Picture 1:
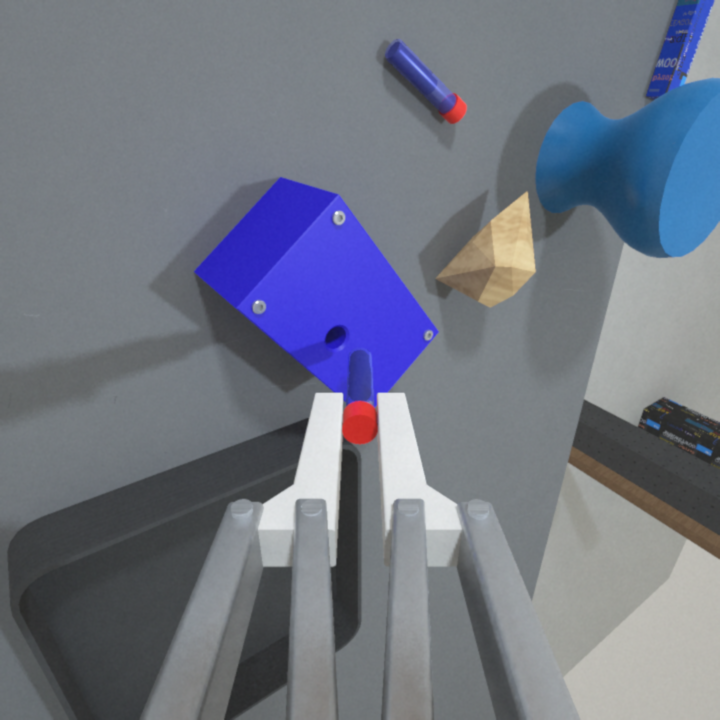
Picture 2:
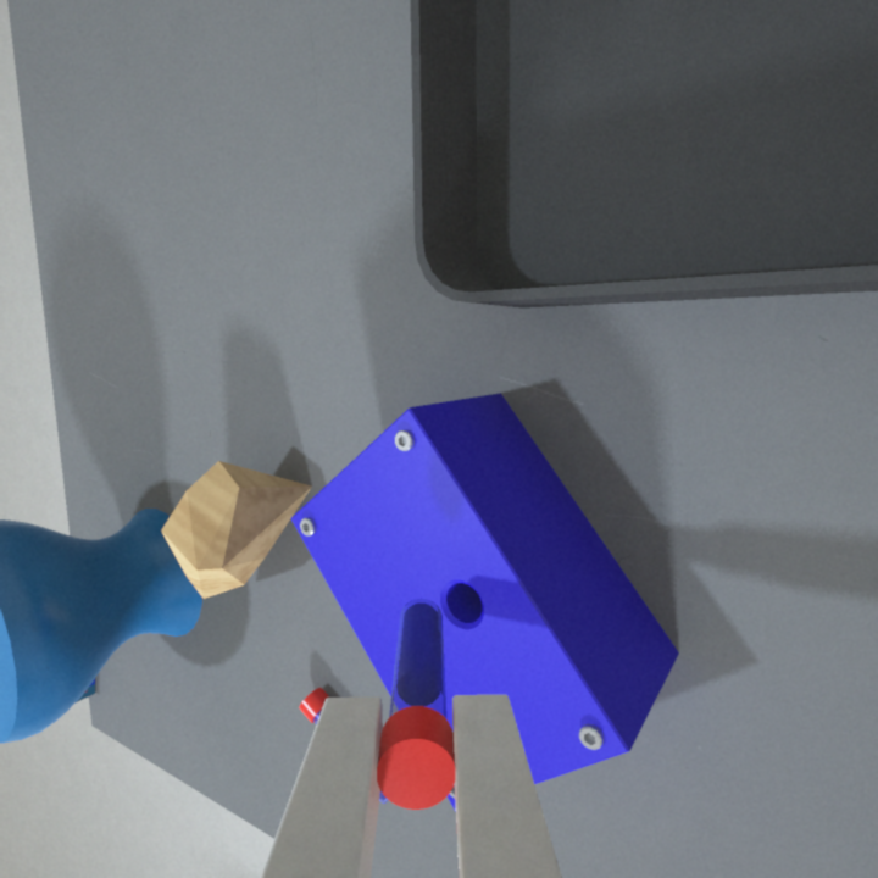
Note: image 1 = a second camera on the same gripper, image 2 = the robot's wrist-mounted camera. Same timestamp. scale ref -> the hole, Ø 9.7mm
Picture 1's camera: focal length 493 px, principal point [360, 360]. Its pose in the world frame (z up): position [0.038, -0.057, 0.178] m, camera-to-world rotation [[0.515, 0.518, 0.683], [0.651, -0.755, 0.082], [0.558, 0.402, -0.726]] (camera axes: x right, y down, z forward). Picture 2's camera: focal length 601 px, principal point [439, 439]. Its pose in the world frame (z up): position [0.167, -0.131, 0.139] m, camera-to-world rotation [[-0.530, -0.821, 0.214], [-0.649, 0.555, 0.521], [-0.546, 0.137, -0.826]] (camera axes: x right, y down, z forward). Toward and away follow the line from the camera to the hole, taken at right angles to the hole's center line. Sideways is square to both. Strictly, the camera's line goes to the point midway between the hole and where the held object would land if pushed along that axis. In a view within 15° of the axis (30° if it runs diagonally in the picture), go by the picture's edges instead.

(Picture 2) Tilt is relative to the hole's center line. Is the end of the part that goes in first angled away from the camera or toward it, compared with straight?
away

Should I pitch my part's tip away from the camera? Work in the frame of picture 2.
No.

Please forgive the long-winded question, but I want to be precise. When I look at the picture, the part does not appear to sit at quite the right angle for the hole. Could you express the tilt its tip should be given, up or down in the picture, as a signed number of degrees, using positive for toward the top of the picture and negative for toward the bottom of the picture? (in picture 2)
-22°

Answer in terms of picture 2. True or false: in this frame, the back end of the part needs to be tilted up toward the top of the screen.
True
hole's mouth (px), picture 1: [337, 338]
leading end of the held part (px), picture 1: [359, 356]
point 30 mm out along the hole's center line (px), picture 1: [381, 370]
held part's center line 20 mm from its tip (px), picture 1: [359, 383]
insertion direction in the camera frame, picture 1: [-0.56, -0.40, 0.73]
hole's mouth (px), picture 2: [461, 604]
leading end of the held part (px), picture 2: [421, 616]
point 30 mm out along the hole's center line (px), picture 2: [379, 662]
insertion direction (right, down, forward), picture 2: [0.55, -0.14, 0.83]
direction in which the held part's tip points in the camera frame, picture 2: [-0.01, -0.17, 0.99]
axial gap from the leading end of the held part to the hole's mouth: 13.9 mm
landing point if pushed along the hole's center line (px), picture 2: [455, 593]
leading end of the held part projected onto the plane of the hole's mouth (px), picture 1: [340, 343]

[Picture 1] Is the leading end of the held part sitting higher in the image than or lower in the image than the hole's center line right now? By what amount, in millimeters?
0.6 mm lower

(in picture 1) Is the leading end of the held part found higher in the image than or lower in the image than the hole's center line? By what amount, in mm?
0.6 mm lower
